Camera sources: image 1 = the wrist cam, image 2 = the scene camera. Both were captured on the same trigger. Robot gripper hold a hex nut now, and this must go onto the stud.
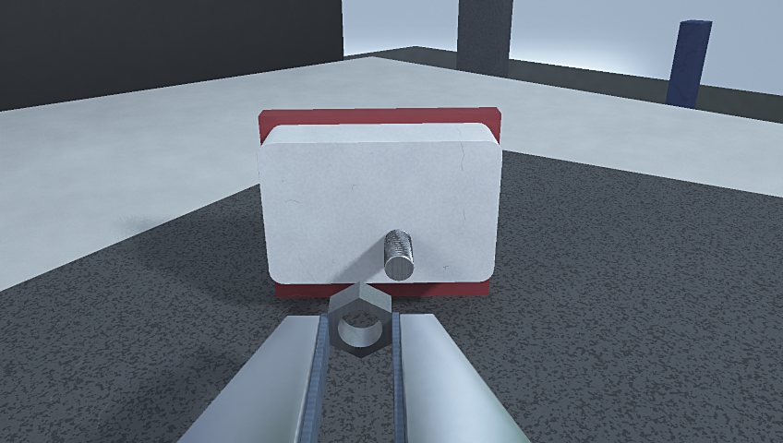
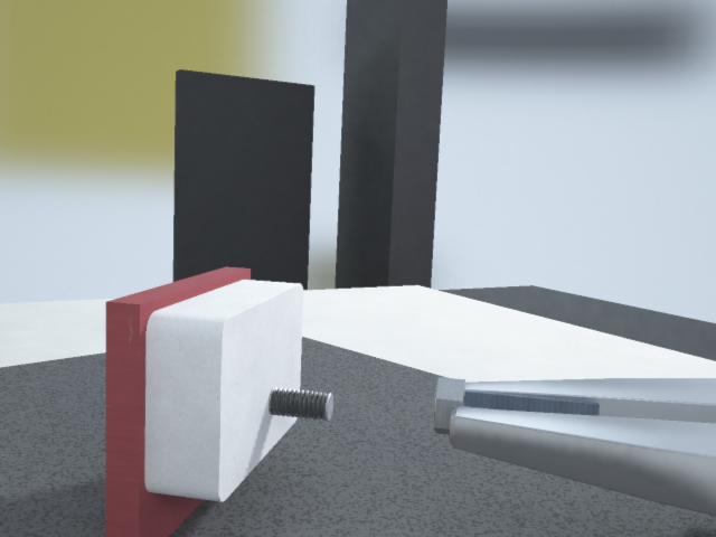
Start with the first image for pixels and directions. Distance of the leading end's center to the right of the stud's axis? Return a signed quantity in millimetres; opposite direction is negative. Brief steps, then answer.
Leading end at x=361, y=310, stud at x=399, y=268
Gap along the axis ≈ 29.6 mm
Pushed straight on, it lands at x=365, y=247
Its miss has a component of 34.1 px to the left
Scale that way ≈ 3.82 px/mm
Offset = 34.1 / 3.82 = 8.9 mm
=> -8.9

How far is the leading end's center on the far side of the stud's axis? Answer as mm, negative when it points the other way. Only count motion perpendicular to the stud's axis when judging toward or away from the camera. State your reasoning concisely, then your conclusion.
The first image: leading end at x=361, y=310, stud at x=399, y=268
The second image: leading end at x=436, y=405, stud at x=330, y=407
Let g be the gap along the axis, d the offset away from the first image's camera, and s the offset to the right in the first image
s ≈ -8.9 mm
In the first image it looks 8.5 mm out along the axis: 0.48 g + 0.87 d + 0.05 s = 8.5
In the second image it looks 26.7 mm out along the axis: 0.98 g + 0.06 d + 0.2 s = 26.7
Solving: g = 29.4 mm, d = -6.0 mm
=> -6.0
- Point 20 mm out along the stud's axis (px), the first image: x=401, y=310
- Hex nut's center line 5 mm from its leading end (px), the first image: x=360, y=323
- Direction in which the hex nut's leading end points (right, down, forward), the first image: [-0.01, -0.41, 0.91]
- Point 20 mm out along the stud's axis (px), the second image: x=402, y=414
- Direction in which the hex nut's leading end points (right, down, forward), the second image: [-0.98, -0.07, 0.19]
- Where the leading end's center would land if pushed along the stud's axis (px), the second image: x=323, y=393
